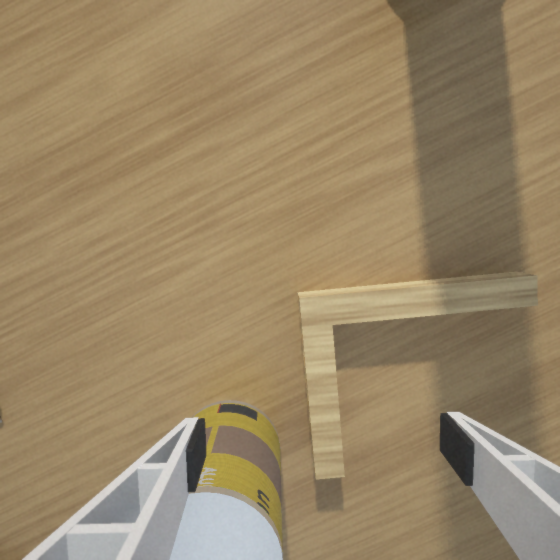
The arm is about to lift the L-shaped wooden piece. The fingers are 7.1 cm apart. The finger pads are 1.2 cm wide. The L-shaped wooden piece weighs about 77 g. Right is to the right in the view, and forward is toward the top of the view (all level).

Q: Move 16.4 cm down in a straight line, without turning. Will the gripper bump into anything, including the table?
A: Yes.
